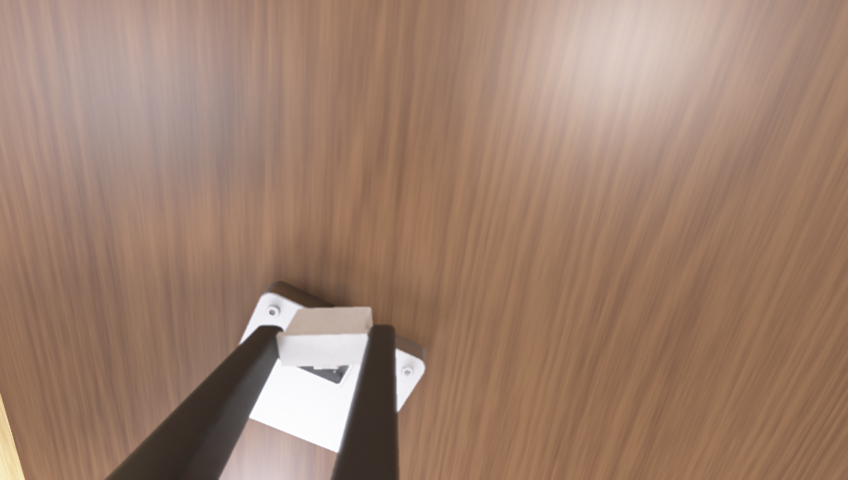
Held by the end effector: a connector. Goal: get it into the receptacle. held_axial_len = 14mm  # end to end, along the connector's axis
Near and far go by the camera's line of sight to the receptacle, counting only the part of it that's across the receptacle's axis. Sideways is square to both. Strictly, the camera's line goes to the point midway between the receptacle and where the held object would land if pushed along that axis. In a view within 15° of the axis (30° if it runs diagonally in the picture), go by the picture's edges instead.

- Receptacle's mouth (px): [314, 362]
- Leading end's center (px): [335, 320]
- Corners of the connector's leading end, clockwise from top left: [296, 308], [371, 306], [373, 332], [300, 334]
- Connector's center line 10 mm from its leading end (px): [327, 340]
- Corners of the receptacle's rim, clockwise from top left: [288, 337], [350, 365], [338, 385], [277, 359]
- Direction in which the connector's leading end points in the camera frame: [0.00, -0.34, 0.94]
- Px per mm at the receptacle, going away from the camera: 2.6

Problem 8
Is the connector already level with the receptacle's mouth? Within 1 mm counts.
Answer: No
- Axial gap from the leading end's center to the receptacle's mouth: 8.7 mm
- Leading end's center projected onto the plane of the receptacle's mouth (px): [341, 305]

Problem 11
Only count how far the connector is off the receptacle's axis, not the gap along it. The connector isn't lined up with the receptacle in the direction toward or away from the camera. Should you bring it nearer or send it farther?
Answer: Farther

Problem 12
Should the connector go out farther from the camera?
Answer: Yes

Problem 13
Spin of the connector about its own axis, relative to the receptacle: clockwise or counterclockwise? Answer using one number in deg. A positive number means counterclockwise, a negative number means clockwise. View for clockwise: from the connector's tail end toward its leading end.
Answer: 30

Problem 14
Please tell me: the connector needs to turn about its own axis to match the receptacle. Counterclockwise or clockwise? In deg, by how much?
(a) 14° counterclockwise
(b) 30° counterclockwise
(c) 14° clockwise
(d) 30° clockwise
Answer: d

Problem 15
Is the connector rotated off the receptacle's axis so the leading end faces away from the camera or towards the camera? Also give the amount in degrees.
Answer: 0°

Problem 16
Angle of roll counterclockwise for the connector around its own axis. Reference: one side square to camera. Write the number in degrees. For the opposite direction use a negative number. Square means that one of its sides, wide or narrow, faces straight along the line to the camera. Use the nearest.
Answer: 24

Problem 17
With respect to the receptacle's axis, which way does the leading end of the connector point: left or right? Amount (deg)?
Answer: 0°

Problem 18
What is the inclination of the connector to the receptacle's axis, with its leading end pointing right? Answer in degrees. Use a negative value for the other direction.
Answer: 0

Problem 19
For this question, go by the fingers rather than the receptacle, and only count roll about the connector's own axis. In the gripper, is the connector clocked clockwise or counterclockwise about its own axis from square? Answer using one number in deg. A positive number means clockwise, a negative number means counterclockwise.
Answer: -2
